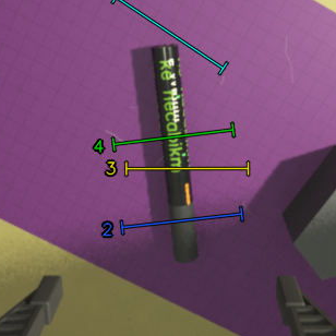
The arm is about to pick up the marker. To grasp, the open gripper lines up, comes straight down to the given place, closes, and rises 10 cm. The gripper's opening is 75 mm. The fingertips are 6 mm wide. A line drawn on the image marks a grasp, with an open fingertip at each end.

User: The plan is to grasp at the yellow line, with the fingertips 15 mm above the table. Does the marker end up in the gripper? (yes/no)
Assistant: no
